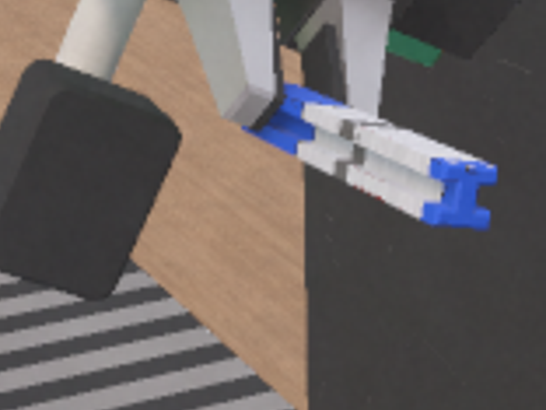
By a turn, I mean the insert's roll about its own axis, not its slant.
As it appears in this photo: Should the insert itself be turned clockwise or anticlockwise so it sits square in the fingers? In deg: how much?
Clockwise, 14 deg
